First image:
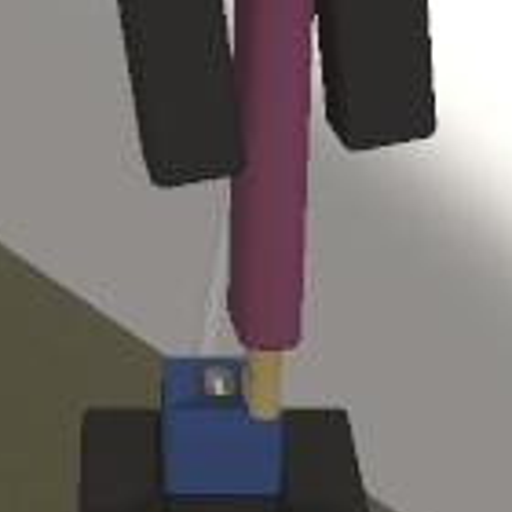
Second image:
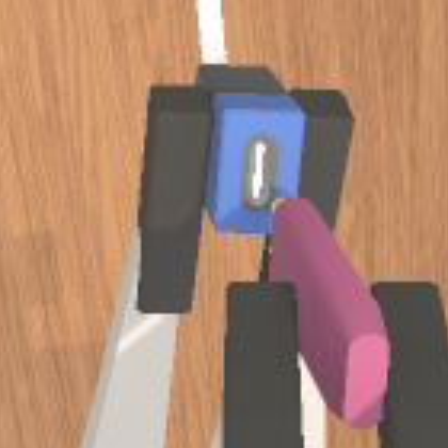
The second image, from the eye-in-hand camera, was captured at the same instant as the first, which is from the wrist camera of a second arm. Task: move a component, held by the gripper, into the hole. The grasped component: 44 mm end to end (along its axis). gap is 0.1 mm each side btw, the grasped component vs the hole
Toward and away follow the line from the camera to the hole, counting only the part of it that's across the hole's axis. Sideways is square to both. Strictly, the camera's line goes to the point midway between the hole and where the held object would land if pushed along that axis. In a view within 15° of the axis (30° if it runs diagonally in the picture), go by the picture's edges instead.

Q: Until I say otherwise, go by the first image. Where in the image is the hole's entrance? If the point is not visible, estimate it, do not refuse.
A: (219, 381)
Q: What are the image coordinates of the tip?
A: (260, 405)
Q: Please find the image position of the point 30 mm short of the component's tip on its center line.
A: (271, 61)
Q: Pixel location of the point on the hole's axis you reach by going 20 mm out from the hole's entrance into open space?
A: (224, 166)
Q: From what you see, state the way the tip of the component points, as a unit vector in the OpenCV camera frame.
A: [0.00, 0.94, 0.34]
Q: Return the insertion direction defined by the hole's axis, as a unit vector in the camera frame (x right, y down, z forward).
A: [0.00, 0.94, 0.34]
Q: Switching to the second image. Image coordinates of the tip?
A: (279, 227)
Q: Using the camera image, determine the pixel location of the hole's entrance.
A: (259, 173)
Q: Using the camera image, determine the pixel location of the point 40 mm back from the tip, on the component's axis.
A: (357, 365)
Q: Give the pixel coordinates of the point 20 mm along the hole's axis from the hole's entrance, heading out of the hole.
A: (292, 229)
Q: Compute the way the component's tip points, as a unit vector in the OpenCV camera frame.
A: [-0.16, -0.37, 0.91]
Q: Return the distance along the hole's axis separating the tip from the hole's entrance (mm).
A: 0.2 mm
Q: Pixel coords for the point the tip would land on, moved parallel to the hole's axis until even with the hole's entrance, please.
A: (279, 227)
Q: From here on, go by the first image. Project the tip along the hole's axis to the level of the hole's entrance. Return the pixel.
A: (260, 406)
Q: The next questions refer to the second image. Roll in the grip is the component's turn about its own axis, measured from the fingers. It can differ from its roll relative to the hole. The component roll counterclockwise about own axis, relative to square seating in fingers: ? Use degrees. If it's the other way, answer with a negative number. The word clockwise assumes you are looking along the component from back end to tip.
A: -2
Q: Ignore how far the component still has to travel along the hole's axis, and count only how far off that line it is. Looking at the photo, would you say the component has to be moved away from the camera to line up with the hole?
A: No
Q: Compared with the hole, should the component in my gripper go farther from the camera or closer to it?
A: It should go closer to the camera.
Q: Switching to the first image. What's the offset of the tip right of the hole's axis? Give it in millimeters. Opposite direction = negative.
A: +3.7
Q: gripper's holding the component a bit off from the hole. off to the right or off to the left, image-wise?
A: to the right
